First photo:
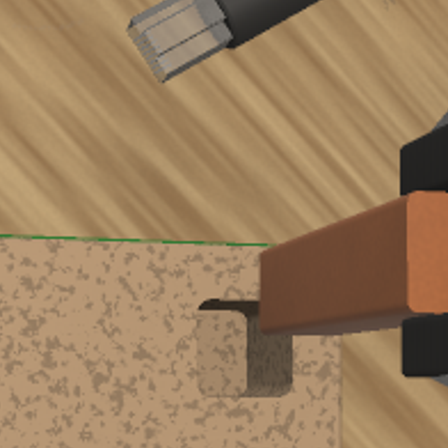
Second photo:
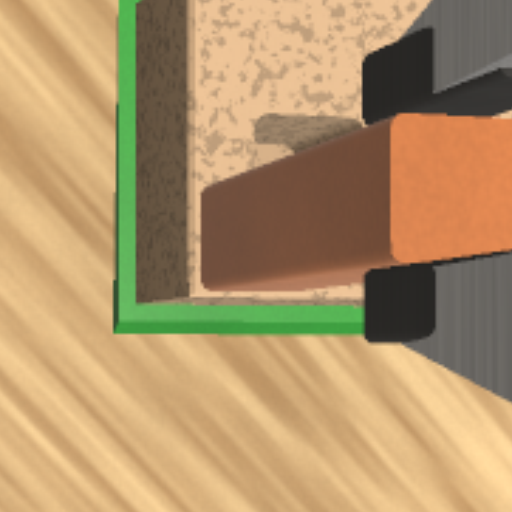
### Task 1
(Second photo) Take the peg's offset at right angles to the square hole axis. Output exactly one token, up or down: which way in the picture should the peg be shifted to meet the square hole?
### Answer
up

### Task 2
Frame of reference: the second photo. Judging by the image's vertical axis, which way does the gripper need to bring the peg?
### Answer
Up

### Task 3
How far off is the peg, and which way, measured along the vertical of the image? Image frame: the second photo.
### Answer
6 mm toward the bottom

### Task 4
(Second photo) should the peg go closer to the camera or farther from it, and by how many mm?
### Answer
farther from the camera, 11 mm

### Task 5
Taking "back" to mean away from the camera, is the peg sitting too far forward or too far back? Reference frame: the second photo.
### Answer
too far forward

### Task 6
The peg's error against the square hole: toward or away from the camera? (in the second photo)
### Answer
Toward
